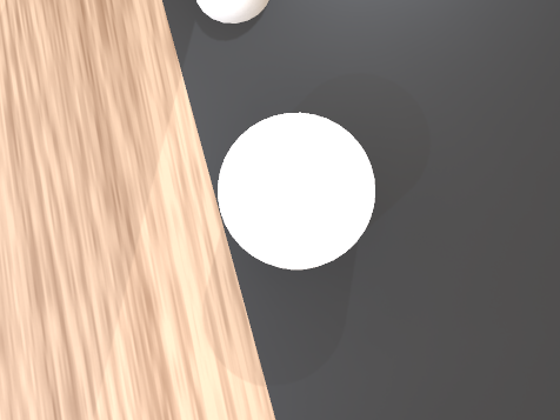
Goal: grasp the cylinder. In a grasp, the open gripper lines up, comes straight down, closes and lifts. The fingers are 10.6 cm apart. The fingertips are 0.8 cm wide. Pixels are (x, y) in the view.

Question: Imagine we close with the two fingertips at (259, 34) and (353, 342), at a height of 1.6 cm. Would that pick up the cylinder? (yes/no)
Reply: yes
